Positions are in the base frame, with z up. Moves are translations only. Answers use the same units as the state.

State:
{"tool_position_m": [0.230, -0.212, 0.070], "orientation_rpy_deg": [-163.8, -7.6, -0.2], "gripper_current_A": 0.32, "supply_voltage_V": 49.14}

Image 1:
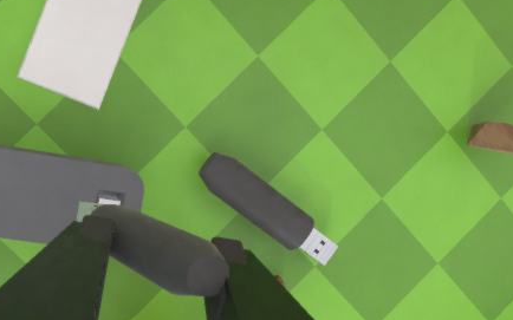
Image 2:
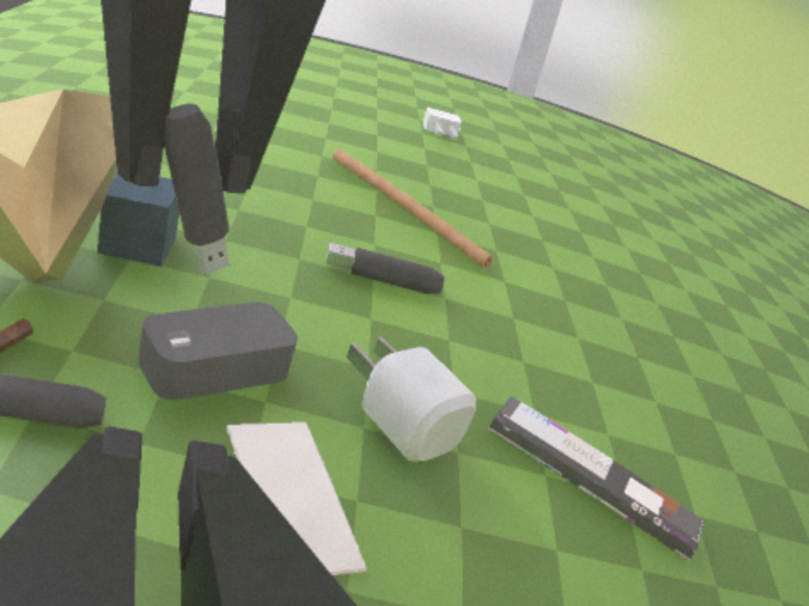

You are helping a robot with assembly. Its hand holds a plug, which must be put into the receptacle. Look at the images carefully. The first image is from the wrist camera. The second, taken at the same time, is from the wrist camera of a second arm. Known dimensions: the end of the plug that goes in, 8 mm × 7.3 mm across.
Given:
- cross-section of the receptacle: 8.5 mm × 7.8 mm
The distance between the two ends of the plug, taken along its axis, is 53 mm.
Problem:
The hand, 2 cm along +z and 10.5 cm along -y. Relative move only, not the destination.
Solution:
[0.000, -0.105, 0.020]

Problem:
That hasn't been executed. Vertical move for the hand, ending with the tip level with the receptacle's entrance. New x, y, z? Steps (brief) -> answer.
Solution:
Now at [0.230, -0.212, 0.070]
Move by [0.000, 0.000, -0.027]
x: 0.230 + 0.000 = 0.230
y: -0.212 + 0.000 = -0.212
z: 0.070 - 0.027 = 0.043
Answer: [0.230, -0.212, 0.043]
